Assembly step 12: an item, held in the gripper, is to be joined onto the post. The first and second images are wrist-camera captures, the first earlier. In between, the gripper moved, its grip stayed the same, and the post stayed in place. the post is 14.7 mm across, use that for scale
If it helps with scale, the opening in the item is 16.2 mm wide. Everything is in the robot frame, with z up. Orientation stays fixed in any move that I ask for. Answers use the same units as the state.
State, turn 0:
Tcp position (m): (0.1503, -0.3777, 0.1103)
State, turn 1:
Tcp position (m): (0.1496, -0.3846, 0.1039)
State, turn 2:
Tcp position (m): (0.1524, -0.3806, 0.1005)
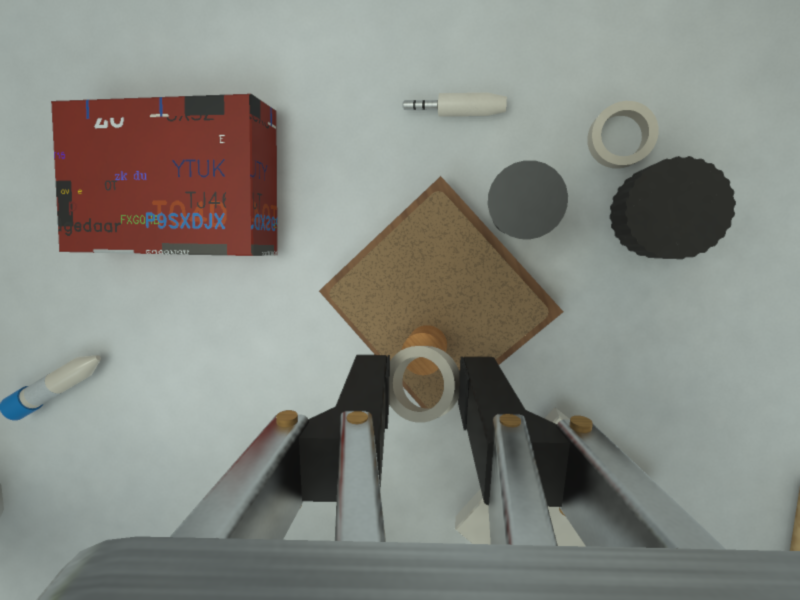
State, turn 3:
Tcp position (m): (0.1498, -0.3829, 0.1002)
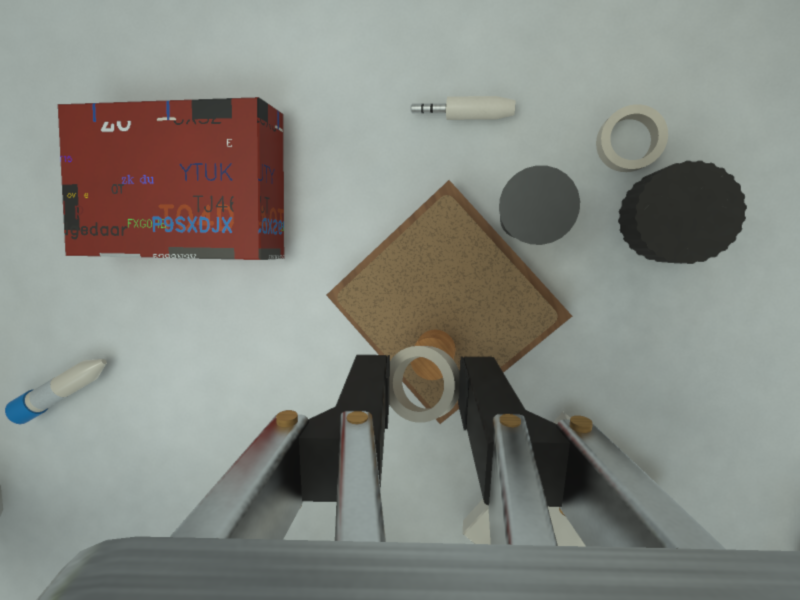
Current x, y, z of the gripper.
(0.1498, -0.3829, 0.1002)
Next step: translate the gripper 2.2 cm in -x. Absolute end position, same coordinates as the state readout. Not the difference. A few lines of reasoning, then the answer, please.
Now at (0.1498, -0.3829, 0.1002)
Move by (-0.0220, 0.0000, 0.0000)
x: 0.1498 - 0.0220 = 0.1278
y: -0.3829 + 0.0000 = -0.3829
z: 0.1002 + 0.0000 = 0.1002
Final answer: (0.1278, -0.3829, 0.1002)
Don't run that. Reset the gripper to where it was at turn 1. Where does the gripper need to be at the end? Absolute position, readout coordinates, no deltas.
(0.1496, -0.3846, 0.1039)
